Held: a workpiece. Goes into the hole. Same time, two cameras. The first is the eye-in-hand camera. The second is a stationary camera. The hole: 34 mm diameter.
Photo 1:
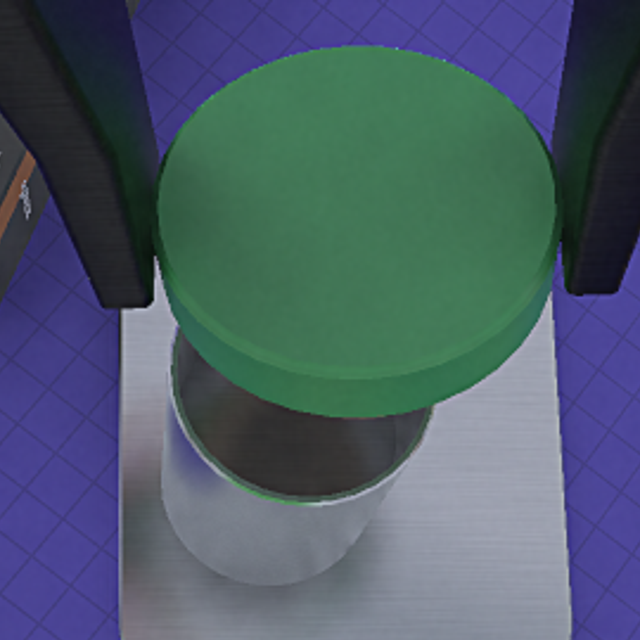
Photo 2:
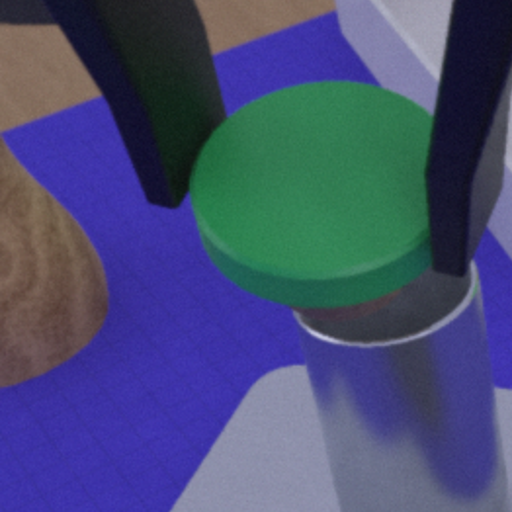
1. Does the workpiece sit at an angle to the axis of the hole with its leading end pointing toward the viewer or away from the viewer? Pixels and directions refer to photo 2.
away
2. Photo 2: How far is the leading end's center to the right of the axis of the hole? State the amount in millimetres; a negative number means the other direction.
-7.5
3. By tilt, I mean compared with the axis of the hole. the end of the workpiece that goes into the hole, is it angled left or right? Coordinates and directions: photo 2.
left
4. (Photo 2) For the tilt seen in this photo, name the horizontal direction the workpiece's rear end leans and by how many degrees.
Right, 1.8°
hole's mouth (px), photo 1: x=305, y=373
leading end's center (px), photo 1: x=360, y=331
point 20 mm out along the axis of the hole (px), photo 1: x=324, y=318
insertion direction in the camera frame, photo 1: [-0.15, 0.20, 0.97]
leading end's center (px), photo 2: x=340, y=265
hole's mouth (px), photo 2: x=384, y=284
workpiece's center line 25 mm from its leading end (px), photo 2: x=326, y=177
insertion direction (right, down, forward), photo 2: [0.05, 0.81, 0.59]
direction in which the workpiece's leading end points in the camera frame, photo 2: [-0.05, 0.63, 0.78]
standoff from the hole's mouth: 6.6 mm
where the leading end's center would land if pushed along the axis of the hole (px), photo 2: x=346, y=292
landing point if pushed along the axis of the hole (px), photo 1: x=352, y=348
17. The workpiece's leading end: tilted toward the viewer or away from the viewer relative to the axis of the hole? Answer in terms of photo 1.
toward
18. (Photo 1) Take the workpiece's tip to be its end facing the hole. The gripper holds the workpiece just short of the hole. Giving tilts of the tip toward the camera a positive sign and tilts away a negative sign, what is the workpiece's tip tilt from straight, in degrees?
+9.1°
